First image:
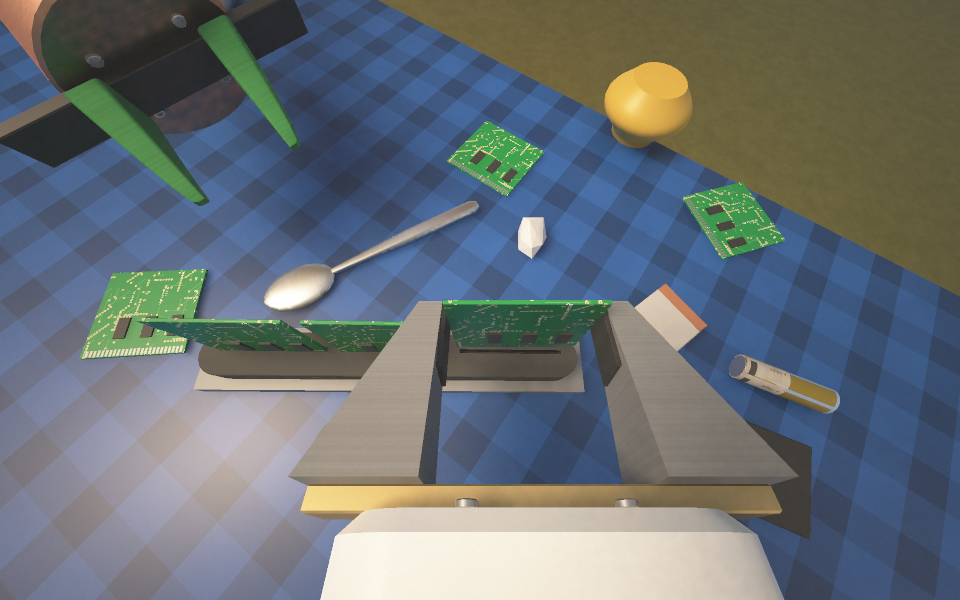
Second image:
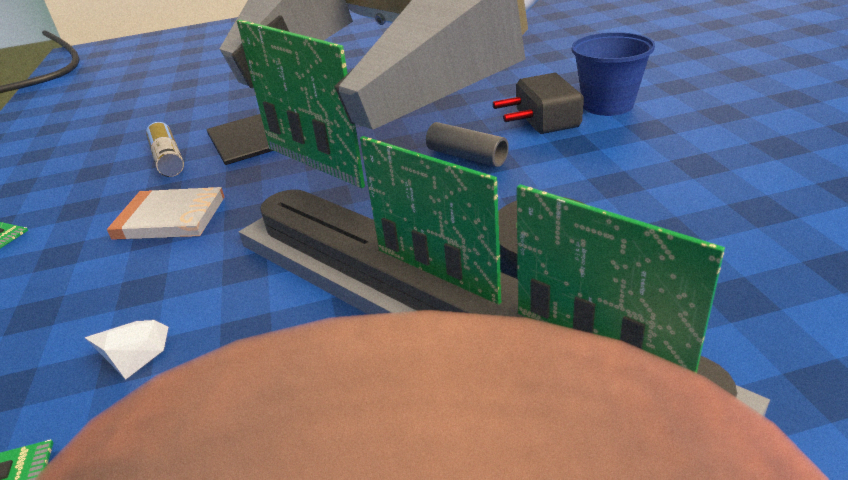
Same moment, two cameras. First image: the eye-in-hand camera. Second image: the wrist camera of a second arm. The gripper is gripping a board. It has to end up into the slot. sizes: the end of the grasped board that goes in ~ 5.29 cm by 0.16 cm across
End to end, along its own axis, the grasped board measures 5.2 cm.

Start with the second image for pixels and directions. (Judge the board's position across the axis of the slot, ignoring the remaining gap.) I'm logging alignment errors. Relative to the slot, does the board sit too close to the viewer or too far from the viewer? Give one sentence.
It sits too far from the viewer.
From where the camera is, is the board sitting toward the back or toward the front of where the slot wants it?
back
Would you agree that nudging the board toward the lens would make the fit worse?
No
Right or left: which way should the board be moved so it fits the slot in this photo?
left
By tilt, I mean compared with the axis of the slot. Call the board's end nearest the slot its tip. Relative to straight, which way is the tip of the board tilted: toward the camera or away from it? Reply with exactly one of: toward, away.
away
